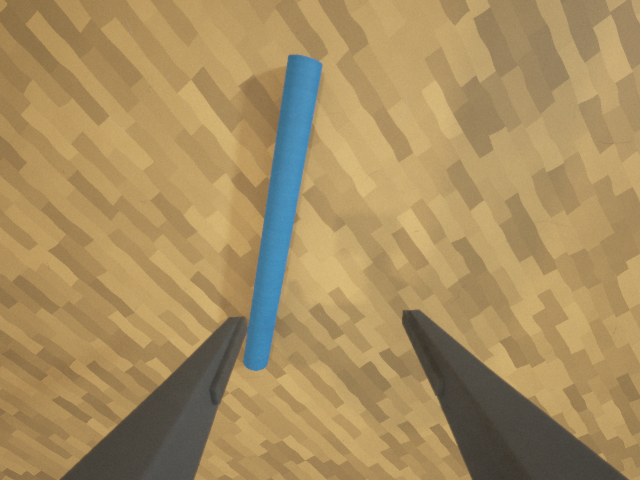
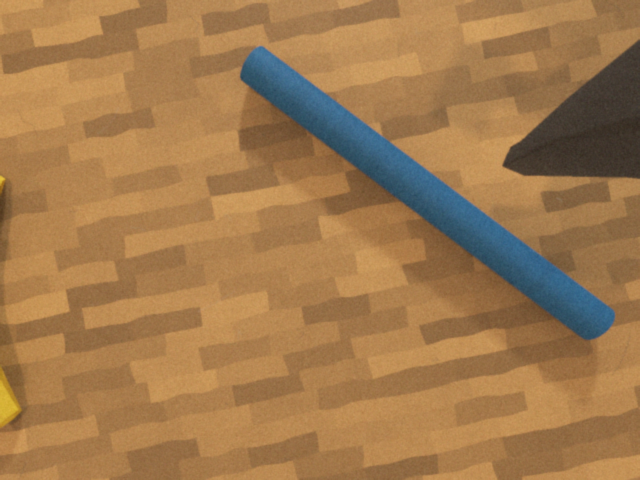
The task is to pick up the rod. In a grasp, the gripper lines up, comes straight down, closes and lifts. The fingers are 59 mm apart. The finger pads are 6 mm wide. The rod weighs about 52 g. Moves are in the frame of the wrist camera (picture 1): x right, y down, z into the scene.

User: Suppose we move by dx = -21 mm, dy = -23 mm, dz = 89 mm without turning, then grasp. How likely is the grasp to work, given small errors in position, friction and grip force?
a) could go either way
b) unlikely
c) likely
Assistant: c

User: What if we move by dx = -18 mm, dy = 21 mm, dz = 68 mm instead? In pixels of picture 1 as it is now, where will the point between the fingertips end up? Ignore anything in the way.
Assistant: (293, 322)

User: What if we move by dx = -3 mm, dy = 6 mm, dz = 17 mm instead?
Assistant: (316, 323)

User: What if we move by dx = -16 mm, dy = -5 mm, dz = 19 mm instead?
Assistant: (288, 295)

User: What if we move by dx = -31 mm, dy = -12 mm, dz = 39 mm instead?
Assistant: (262, 275)

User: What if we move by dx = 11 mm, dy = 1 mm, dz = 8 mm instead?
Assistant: (352, 316)

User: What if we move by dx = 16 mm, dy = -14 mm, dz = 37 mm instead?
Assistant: (355, 270)

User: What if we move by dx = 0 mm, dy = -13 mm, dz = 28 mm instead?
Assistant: (323, 275)
